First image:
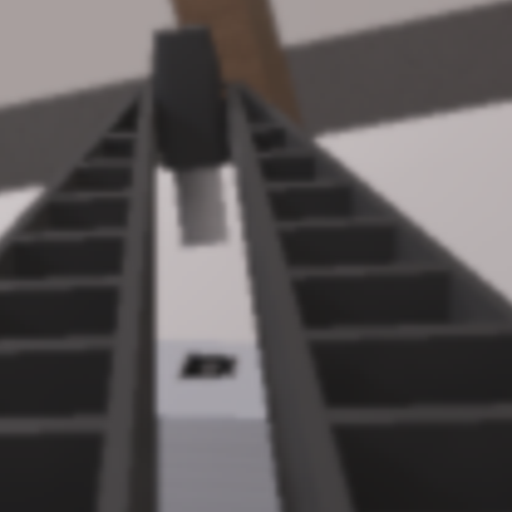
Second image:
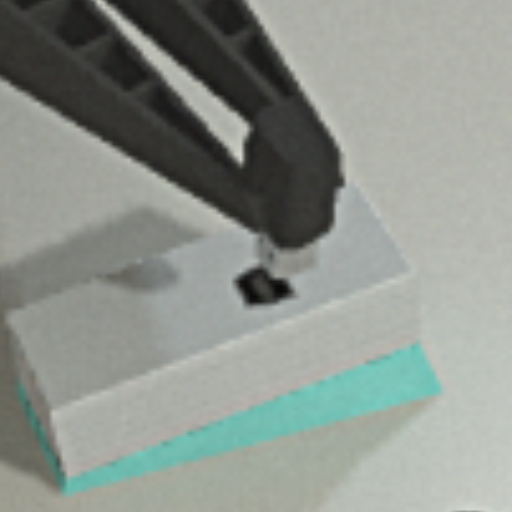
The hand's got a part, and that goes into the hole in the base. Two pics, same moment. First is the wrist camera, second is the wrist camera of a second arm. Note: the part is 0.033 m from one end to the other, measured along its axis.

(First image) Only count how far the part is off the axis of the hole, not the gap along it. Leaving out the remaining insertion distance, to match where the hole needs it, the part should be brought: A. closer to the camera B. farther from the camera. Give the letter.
A
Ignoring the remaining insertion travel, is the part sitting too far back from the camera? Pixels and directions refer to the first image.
Yes.
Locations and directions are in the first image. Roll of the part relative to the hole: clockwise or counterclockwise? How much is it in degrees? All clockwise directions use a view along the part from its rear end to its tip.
Can't tell exactly from this view: somewhere between 6° clockwise and 26° counterclockwise. I'd look again from closer, or from another side.
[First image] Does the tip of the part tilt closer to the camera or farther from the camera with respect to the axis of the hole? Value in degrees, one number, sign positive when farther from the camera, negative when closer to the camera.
-7
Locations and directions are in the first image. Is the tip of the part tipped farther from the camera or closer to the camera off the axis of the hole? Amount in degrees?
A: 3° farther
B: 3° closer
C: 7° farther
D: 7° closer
D
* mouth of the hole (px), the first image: [208, 366]
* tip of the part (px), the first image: [204, 240]
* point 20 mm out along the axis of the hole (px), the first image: [198, 238]
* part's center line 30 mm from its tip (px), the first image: [183, 46]
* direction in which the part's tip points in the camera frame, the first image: [0.12, 0.99, 0.08]
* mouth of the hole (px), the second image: [263, 285]
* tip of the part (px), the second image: [283, 259]
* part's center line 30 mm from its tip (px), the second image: [292, 141]
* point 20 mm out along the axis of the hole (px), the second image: [255, 207]
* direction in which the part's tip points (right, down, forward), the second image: [0.07, 0.48, 0.88]
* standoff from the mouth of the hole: 16.2 mm
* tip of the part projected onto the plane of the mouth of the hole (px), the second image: [288, 321]
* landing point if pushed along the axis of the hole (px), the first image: [212, 339]
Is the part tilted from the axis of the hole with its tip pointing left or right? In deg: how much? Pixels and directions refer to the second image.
left, 5°
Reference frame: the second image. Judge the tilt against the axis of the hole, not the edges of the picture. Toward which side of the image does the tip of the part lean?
Left
